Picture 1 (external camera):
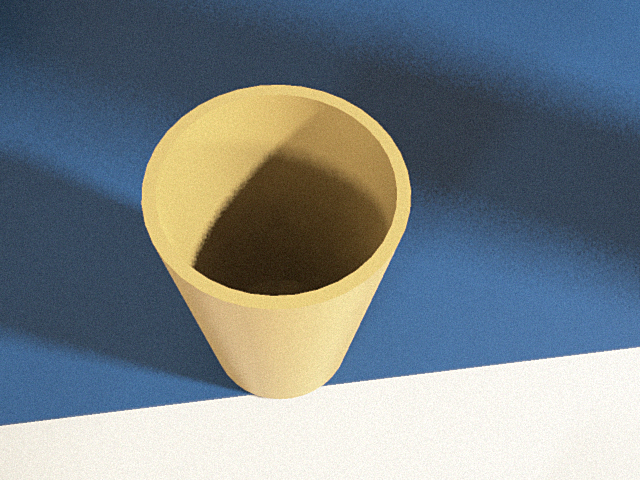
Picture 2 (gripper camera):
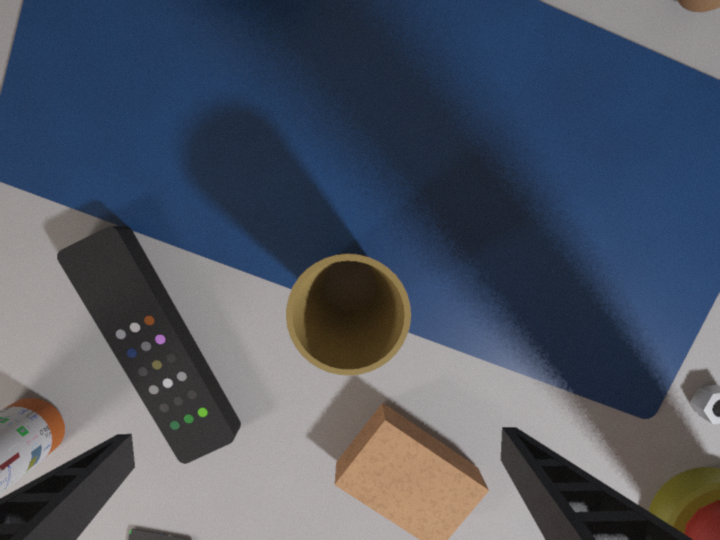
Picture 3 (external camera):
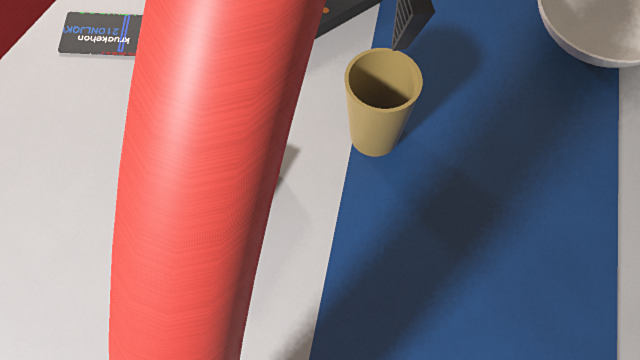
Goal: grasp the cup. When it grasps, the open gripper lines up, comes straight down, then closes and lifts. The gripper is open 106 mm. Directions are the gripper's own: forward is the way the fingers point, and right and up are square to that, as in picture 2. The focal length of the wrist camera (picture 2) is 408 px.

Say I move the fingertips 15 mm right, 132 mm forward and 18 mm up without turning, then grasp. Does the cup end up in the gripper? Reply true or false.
true
